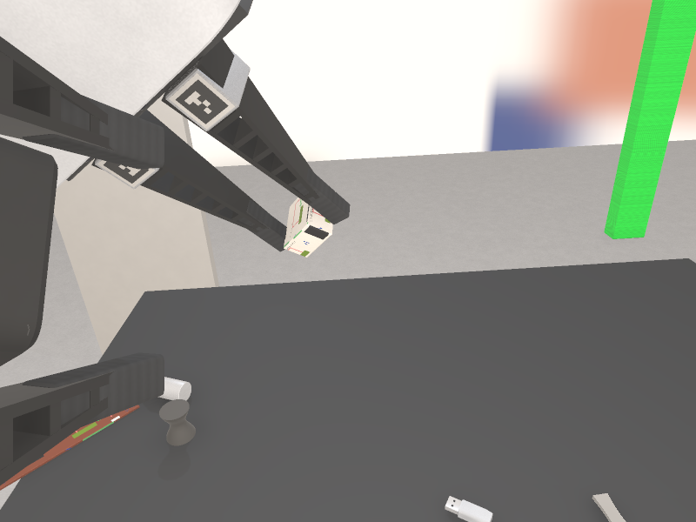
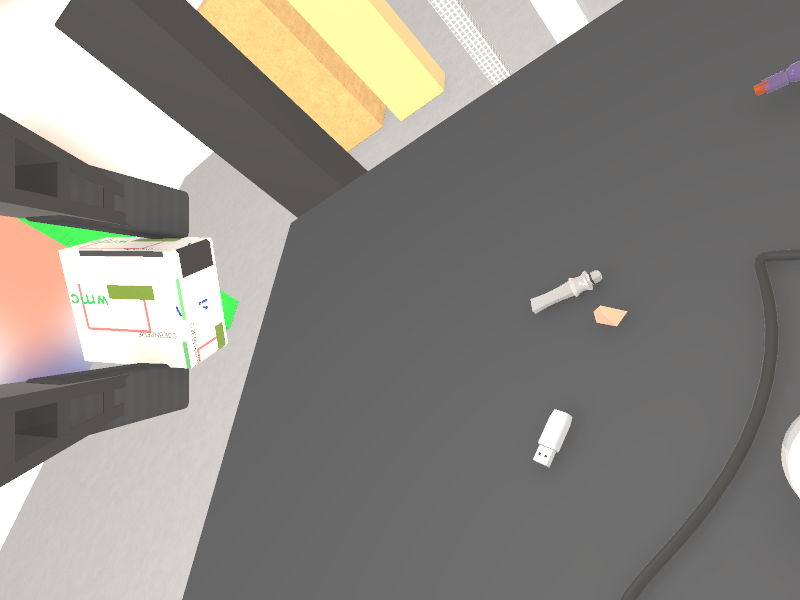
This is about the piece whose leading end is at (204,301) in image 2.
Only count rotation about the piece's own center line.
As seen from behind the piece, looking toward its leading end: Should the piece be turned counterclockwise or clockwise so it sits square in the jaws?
counterclockwise
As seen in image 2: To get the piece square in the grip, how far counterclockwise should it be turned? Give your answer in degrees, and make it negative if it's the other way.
-18
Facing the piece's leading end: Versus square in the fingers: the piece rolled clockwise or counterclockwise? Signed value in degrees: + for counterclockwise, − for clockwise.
18
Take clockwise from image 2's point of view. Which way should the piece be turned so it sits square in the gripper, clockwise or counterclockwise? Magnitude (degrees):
clockwise, 18°
